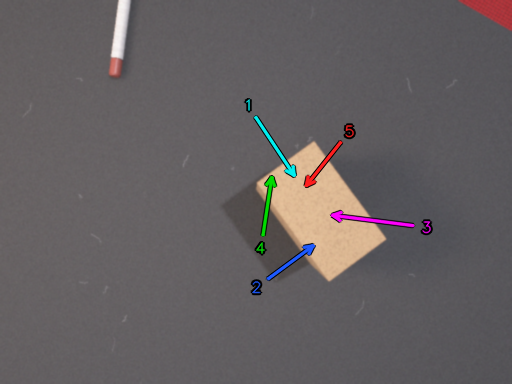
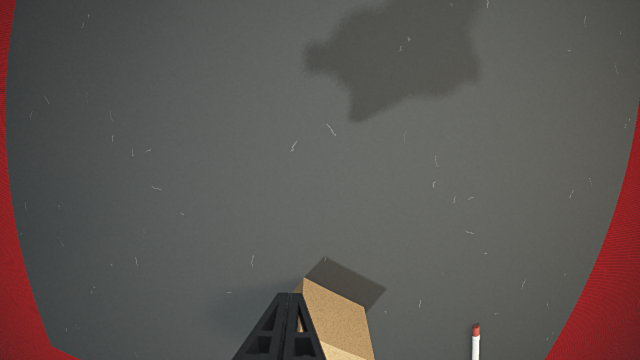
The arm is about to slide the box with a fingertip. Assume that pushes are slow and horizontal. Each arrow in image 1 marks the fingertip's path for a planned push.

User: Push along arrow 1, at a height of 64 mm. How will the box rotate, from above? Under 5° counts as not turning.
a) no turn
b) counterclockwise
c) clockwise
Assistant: a
